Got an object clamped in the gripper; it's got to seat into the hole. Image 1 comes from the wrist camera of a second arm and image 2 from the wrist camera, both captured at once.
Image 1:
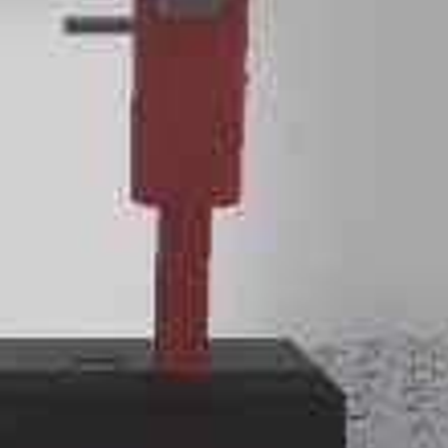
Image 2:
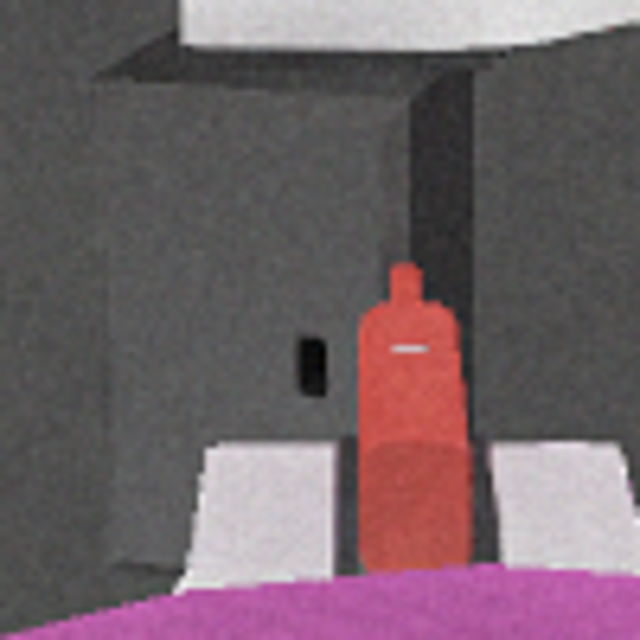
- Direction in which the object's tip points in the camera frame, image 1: [0.00, 0.93, 0.36]
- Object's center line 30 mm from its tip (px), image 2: (412, 455)
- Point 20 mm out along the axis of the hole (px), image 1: (97, 120)
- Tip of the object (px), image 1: (179, 368)
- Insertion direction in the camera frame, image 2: [0.30, -0.25, 0.92]

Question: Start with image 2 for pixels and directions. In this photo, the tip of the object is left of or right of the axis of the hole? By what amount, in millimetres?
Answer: Right, 7 mm
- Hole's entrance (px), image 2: (311, 367)
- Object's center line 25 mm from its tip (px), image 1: (188, 61)
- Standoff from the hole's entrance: 0 mm
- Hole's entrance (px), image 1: (97, 361)

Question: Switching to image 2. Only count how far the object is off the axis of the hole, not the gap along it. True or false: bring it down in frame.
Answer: True

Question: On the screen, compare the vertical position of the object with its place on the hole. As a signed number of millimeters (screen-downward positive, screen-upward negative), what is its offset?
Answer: -6 mm

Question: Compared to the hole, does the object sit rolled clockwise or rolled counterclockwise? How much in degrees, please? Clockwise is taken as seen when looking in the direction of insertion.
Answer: 0.0 deg

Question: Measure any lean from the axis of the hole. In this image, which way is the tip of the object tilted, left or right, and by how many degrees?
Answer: Left, 17.4 degrees
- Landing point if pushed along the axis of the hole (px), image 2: (406, 290)
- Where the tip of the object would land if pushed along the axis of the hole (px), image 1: (179, 373)
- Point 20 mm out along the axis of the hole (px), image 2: (212, 471)
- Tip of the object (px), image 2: (405, 292)
